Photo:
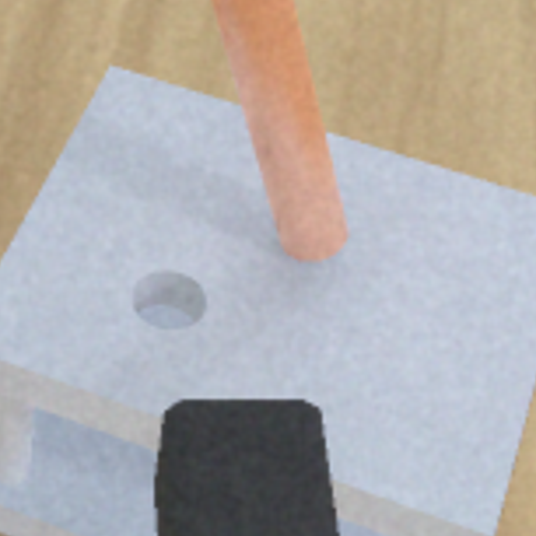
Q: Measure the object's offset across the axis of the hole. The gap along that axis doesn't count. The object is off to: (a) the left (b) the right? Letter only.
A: b
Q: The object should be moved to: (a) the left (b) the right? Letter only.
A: a
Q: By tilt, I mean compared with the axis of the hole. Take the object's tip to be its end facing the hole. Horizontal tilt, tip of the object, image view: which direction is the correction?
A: Left
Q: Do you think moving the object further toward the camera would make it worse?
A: No
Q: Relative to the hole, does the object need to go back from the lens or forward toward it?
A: Forward toward the lens, 13 mm.
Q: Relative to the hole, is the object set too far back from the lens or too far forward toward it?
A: Too far back from the lens, 13 mm.
